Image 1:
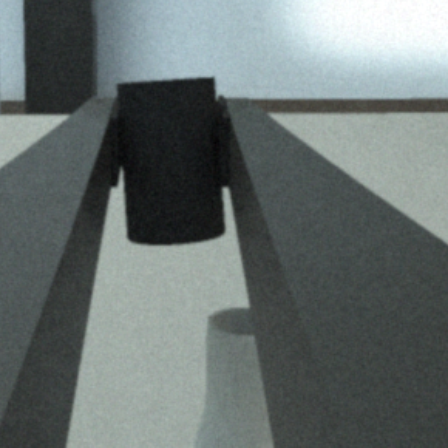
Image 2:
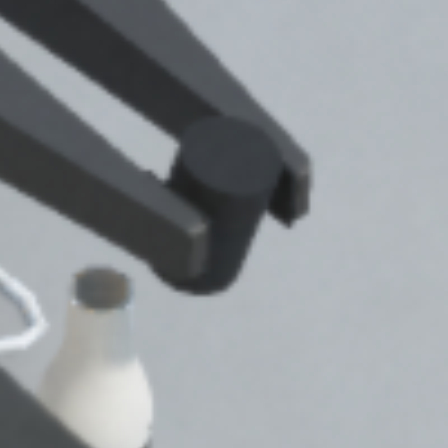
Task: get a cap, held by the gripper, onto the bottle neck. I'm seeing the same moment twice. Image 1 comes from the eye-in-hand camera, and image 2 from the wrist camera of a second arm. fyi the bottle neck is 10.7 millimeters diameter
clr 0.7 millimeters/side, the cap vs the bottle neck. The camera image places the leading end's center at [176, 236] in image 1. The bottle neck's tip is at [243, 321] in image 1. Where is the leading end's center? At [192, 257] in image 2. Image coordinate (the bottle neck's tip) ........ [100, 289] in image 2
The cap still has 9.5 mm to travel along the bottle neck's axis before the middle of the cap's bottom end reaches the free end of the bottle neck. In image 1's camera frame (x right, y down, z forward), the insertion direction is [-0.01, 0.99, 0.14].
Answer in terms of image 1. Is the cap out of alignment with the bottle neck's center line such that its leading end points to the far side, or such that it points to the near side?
near side
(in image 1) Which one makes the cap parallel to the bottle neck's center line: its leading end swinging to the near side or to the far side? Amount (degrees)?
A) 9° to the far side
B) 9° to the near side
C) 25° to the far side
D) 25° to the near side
A
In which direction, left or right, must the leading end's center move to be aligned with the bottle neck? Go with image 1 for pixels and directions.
right
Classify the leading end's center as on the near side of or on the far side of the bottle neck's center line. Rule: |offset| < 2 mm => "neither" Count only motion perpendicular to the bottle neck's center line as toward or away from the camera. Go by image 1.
far side
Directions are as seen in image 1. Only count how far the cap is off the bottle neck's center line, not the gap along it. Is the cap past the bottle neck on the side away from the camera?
Yes
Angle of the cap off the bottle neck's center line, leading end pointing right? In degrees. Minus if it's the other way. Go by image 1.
5
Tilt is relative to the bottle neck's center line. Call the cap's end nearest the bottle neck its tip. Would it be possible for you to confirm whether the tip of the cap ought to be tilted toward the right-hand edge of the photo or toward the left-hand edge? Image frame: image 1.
It ought to be tilted toward the left-hand edge.
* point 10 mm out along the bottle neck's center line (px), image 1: [244, 255]
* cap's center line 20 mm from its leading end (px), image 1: [167, 107]
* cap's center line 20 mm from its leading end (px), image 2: [224, 173]
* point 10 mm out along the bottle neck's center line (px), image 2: [103, 245]
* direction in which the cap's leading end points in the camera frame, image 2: [-0.11, 0.60, 0.79]
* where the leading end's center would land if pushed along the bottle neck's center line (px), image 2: [187, 299]
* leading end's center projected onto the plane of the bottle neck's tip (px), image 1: [176, 294]
